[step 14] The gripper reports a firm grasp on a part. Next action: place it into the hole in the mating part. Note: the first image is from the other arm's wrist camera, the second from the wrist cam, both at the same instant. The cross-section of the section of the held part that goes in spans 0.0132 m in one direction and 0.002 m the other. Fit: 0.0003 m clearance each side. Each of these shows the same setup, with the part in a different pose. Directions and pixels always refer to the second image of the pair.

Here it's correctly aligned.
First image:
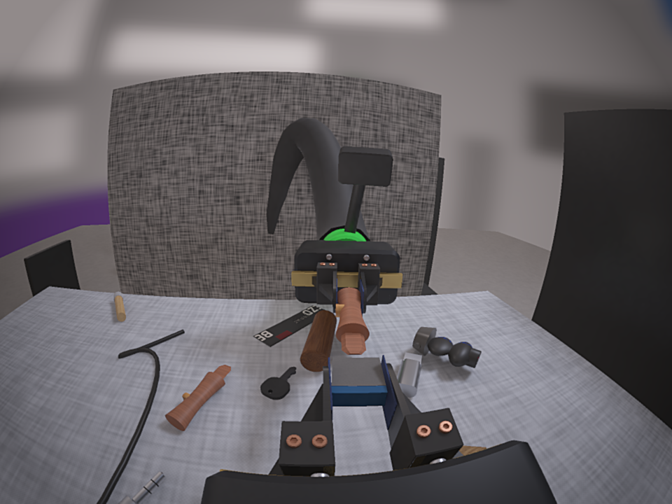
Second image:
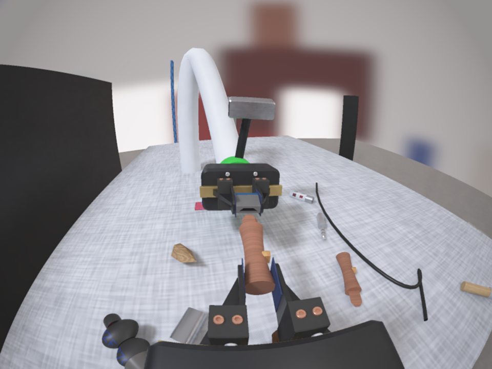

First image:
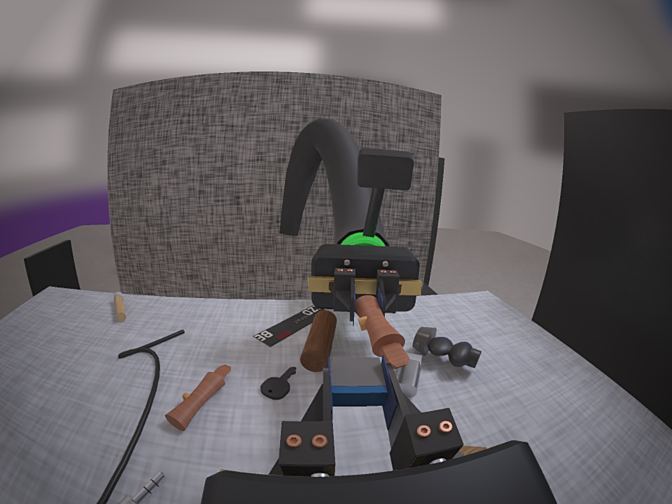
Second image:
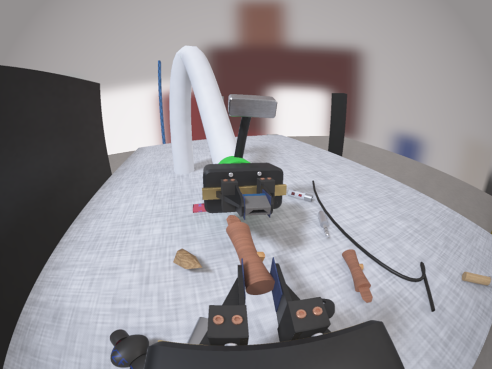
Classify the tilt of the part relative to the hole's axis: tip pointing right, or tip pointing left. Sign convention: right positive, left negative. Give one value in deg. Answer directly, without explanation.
-8.0

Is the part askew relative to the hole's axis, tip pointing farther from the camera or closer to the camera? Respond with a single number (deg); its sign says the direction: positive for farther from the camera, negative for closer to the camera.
-2.0

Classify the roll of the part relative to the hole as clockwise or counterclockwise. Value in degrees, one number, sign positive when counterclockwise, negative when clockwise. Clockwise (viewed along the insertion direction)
-15.0

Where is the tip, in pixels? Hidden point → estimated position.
(232, 215)

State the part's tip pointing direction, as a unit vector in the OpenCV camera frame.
[-0.27, -0.43, 0.86]

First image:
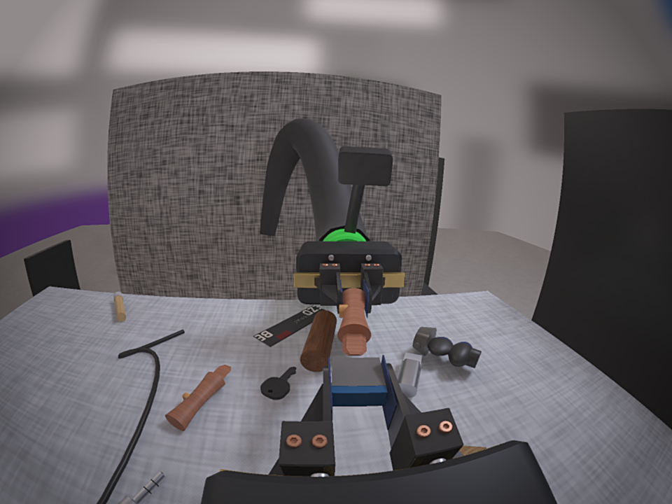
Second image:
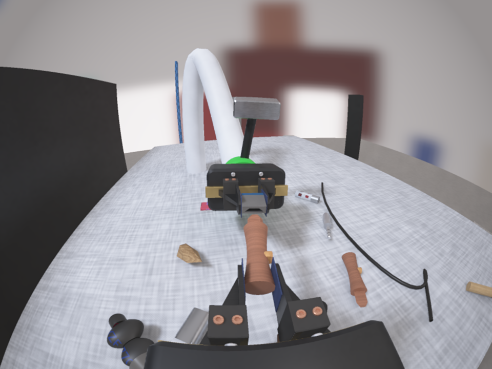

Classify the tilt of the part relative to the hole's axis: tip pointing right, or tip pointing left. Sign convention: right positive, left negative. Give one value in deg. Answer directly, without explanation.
2.6

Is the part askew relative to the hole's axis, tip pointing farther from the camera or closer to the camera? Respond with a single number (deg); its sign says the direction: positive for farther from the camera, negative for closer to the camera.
0.5

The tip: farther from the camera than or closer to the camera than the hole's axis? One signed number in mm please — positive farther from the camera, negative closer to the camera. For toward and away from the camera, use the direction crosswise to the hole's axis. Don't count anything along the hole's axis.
0.2

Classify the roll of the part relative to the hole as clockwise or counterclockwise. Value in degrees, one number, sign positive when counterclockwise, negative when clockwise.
-0.9

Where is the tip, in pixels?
(254, 214)

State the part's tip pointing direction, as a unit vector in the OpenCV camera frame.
[0.00, -0.43, 0.90]

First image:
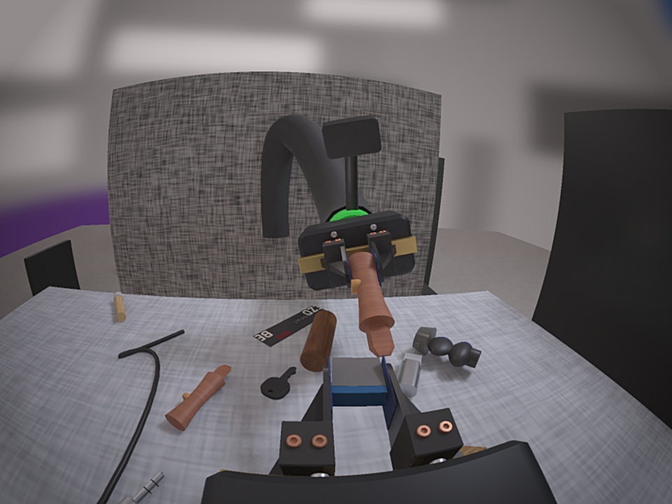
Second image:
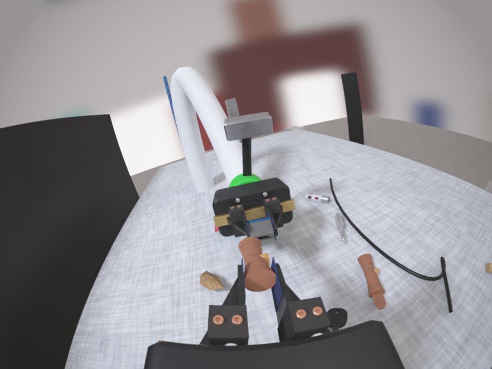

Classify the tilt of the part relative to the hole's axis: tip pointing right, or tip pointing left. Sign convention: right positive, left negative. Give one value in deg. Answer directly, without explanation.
-4.3

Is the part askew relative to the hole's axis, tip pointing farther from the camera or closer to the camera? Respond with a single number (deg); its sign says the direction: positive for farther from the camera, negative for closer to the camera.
21.3

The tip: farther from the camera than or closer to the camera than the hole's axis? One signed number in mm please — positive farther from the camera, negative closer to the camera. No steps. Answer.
-3.7

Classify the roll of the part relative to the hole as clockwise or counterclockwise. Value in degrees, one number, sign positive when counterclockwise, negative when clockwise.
-3.8

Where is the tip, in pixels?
(247, 237)

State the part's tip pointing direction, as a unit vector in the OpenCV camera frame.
[-0.08, -0.07, 0.99]

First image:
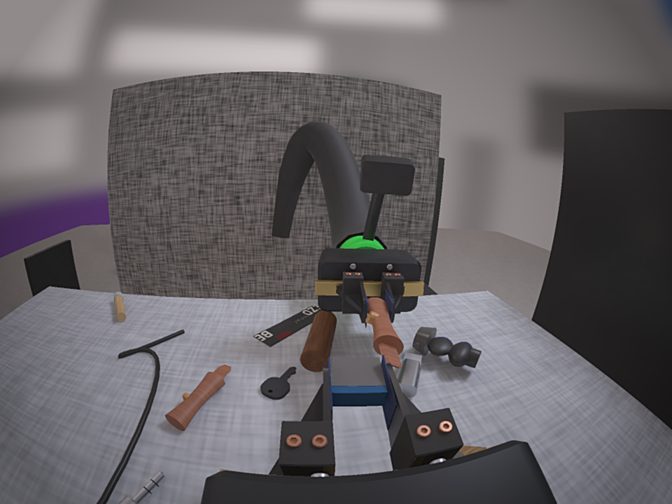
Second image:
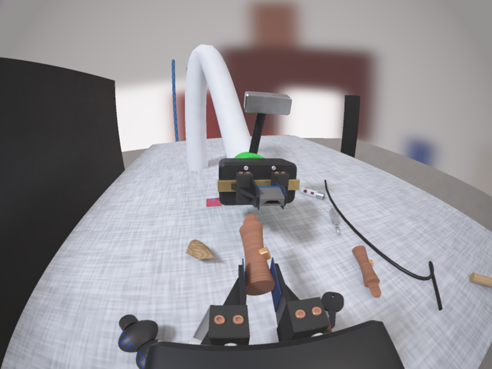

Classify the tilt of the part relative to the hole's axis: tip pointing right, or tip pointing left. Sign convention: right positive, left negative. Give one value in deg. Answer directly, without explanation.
0.0

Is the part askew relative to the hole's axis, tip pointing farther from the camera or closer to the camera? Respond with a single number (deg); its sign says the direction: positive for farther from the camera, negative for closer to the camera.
0.0

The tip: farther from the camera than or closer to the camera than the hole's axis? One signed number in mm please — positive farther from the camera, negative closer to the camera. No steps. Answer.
2.0

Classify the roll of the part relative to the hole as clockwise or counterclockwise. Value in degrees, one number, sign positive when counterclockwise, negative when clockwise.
24.7

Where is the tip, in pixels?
(249, 214)

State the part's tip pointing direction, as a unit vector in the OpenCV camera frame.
[-0.07, -0.43, 0.90]

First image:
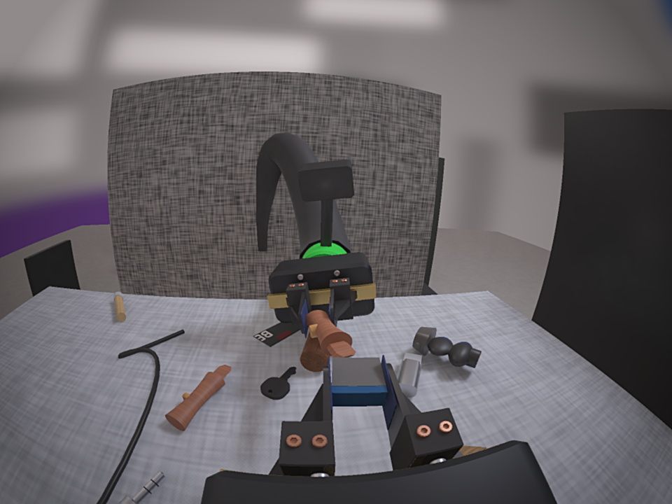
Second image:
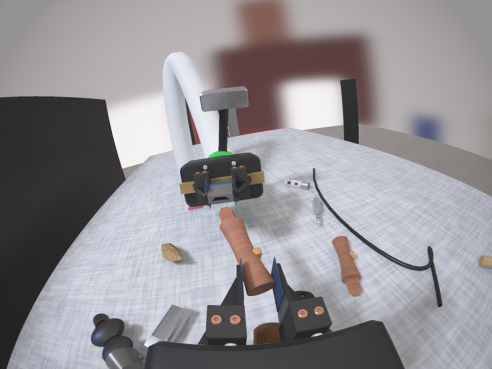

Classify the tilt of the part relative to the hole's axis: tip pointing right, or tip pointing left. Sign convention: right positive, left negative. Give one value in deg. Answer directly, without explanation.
-18.5

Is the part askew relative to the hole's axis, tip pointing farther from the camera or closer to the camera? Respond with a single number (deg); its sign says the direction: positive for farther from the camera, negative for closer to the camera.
-8.3

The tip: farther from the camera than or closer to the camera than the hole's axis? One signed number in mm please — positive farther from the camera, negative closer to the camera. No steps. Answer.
2.3

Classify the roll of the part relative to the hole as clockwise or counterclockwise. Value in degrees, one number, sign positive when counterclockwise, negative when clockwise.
-8.0

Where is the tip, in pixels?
(224, 207)

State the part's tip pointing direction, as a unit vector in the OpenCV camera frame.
[-0.36, -0.55, 0.76]
